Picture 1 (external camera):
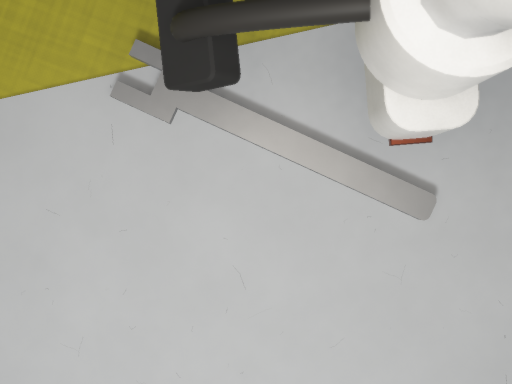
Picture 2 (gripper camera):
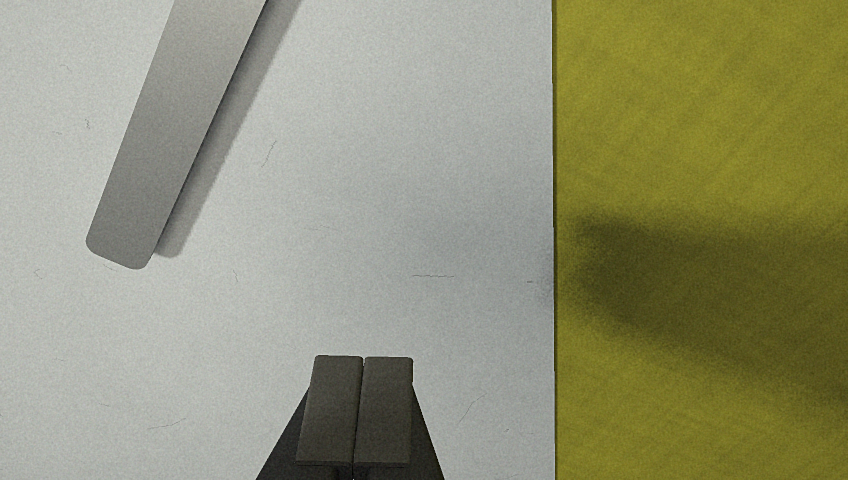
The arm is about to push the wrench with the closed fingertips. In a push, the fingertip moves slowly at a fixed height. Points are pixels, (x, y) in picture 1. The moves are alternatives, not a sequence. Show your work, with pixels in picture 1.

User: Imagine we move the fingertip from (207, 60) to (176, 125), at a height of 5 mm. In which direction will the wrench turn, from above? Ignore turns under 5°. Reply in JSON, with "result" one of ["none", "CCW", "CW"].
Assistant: Center of mass: (263, 132)
Looking along the push, its line passes 60 mm right of the center of mass.
Pushing on the right turns it counterclockwise.
Answer: {"result": "CCW"}

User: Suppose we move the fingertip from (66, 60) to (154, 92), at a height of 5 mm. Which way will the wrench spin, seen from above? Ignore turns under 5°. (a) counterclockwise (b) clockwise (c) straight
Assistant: Center of mass: (263, 132)
The line of the push goes through the center of mass.
That leaves almost no lever to turn it.
Answer: c

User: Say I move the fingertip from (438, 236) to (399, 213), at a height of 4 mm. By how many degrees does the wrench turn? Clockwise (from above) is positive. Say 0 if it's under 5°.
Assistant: Center of mass: (263, 132)
Looking along the push, its line passes 1 mm left of the center of mass.
That leaves almost no lever to turn it.
Answer: 0
